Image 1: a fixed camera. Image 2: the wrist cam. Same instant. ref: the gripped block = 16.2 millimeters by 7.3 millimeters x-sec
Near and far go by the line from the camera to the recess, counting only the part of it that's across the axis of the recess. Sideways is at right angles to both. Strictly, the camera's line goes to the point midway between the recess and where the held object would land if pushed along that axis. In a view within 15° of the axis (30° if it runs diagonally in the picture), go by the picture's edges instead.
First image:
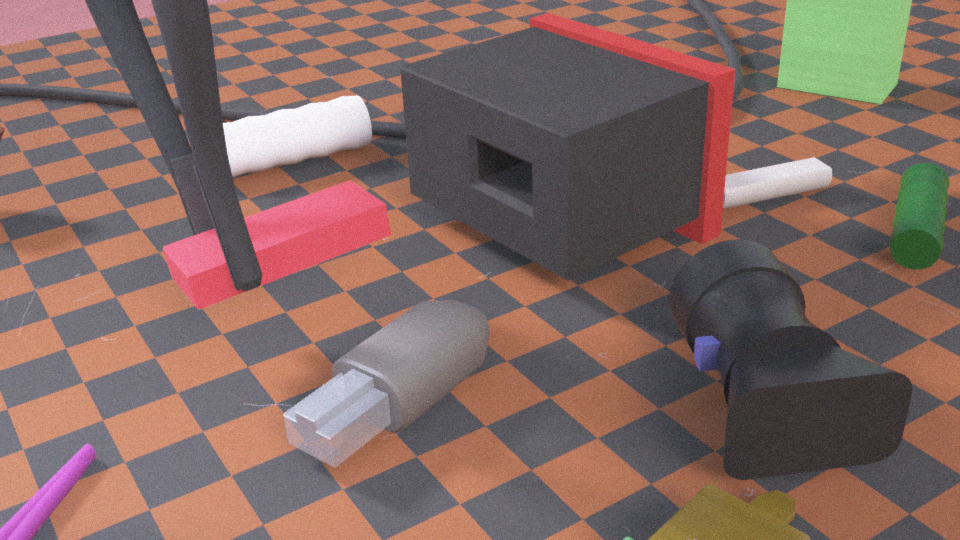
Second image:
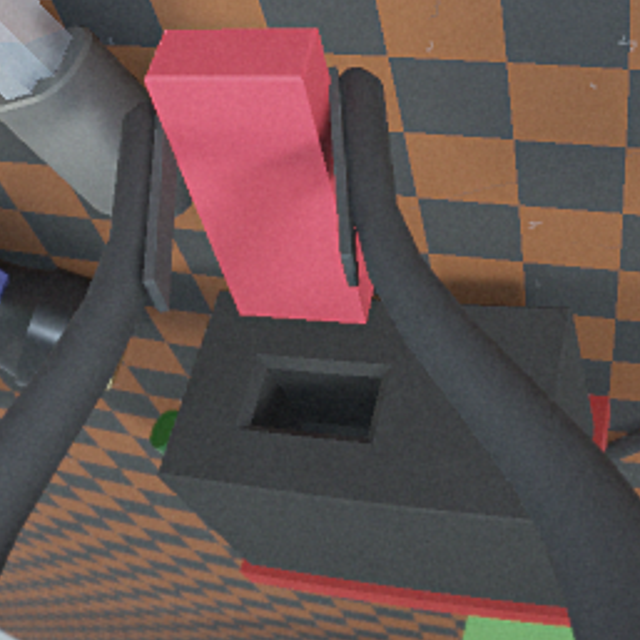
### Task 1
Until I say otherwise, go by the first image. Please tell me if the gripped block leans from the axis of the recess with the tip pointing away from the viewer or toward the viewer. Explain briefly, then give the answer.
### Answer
Tip at (371, 206)
30 mm back along its center line: (238, 255)
If it were straight, that would be at (244, 254)
The difference has a component of 6.5 px away from the viewer
At about 1.75 px/mm, that's 6.5 / 1.75 = 3.7 mm
Its rear end leans asin(3.7 / 30) = 7° that way, so its tip points toward the viewer
So: toward

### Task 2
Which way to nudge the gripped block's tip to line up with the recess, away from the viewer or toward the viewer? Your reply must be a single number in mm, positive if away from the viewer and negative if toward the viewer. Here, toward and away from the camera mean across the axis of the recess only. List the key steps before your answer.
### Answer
The first image: tip at (371, 206), recess at (499, 174)
The second image: tip at (308, 296), recess at (312, 397)
Let g be the gap along the axis, d the offset away from the first image's camera, and s the offset downward in the first image
s ≈ -3.5 mm
In the first image it looks 27.7 mm out along the axis: 0.82 g + 0.57 d + 0.01 s = 27.7
In the second image it looks 6.6 mm across the axis (right is positive): 0.97 d + 0.22 s = 6.6
Solving: g = 28.5 mm, d = 7.6 mm
So: -7.6

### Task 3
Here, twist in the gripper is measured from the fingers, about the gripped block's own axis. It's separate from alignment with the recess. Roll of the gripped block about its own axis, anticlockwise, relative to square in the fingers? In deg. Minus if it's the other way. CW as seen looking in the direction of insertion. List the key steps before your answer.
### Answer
Across its tip, its midline runs from (368, 191) to (374, 222)
Square in the fingers, that would run from (366, 190) to (376, 222)
So it's rolled about 14° clockwise
So: -14

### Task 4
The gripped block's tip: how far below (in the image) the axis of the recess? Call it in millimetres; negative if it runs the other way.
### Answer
-3.5

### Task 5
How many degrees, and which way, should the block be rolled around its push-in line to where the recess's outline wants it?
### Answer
3° clockwise.
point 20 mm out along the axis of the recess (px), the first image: (426, 203)
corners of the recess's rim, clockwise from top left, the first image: (471, 141), (527, 167), (528, 209), (473, 181)
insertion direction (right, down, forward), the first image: [0.78, -0.35, 0.52]
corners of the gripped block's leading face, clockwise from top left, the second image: (254, 269), (376, 276), (366, 325), (240, 315)
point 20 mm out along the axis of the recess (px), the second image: (269, 331)
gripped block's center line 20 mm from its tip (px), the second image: (276, 196)
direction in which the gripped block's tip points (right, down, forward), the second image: [0.22, 0.66, 0.71]
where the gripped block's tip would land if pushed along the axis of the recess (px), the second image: (366, 396)
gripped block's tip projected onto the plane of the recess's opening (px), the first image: (476, 167)
